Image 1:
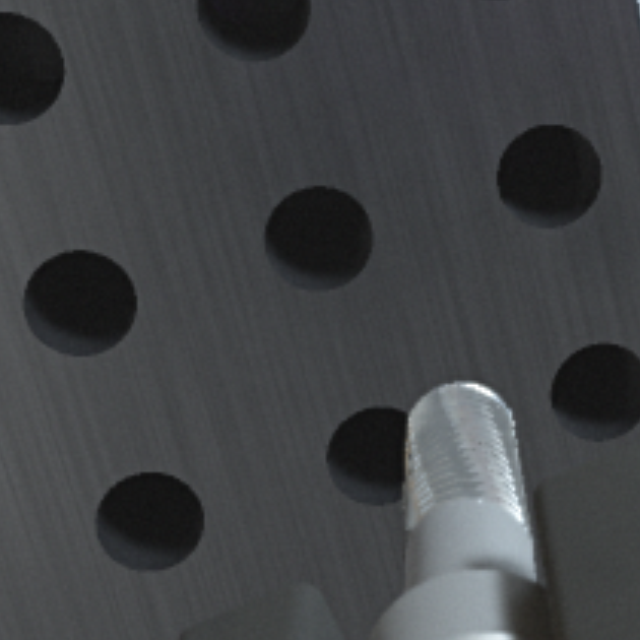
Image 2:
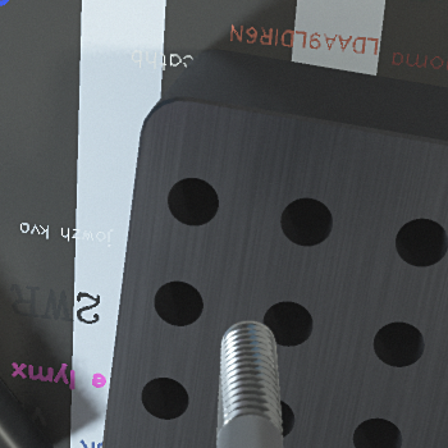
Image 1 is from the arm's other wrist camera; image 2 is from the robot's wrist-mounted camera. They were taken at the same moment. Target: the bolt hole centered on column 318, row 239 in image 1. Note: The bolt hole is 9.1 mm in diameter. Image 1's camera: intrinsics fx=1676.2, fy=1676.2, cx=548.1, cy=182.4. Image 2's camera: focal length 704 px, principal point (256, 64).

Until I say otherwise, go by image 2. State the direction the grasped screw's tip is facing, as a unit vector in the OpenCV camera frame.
[-0.02, -0.22, 0.98]
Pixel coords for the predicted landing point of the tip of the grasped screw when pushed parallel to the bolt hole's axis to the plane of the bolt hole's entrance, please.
(260, 264)
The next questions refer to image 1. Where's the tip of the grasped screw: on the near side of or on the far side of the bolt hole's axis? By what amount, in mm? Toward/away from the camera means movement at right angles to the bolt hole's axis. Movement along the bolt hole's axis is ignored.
far side, 10.6 mm
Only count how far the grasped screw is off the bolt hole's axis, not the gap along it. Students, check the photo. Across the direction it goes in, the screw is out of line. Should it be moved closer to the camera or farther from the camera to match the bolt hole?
Closer
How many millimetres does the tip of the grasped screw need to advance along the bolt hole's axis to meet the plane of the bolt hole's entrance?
23.2 mm
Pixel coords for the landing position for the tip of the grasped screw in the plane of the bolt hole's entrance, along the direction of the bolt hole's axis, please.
(426, 335)
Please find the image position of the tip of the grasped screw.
(459, 431)
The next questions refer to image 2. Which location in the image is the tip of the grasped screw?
(248, 343)
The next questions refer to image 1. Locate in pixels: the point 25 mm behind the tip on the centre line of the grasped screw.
(471, 600)
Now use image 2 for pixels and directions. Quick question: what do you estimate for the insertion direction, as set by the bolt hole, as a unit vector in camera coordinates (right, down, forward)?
[0.08, -0.21, 0.97]
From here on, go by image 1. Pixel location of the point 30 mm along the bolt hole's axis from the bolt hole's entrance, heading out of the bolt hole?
(337, 349)
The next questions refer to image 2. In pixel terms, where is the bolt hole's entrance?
(287, 324)
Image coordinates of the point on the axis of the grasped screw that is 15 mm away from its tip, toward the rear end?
(249, 416)
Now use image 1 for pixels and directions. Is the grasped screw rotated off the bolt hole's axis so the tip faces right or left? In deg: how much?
right, 6 degrees
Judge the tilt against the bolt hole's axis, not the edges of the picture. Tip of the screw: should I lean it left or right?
Left.
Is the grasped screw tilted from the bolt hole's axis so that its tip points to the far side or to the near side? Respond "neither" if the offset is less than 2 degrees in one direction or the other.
neither
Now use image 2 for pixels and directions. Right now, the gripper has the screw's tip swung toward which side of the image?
Left
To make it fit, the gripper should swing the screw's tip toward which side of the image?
Right
